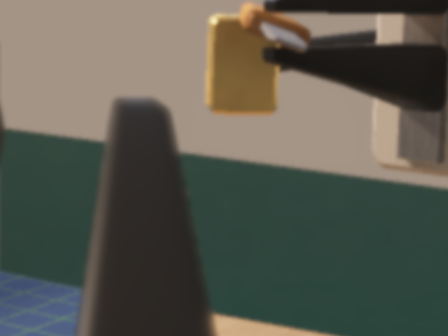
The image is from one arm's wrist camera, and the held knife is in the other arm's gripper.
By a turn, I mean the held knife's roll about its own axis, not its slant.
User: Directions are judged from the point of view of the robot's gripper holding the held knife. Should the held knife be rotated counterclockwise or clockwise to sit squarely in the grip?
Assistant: Clockwise
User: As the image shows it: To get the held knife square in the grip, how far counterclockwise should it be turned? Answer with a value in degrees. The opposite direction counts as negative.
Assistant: 18
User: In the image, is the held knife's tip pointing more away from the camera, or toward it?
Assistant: Toward
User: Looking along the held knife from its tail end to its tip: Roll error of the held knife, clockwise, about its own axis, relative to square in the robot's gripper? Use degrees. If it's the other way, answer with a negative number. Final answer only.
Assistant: -18
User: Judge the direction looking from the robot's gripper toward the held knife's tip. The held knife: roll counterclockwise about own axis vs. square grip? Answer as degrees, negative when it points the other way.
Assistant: 18
